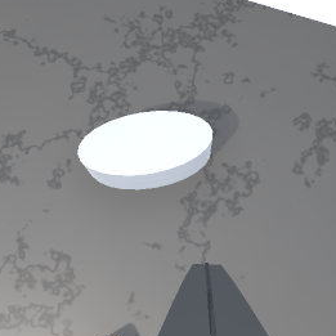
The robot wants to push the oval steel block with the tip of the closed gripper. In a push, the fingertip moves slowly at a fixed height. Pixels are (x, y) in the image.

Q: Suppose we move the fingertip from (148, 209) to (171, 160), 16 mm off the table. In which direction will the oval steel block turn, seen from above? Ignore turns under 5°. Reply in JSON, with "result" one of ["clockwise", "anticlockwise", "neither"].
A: {"result": "anticlockwise"}
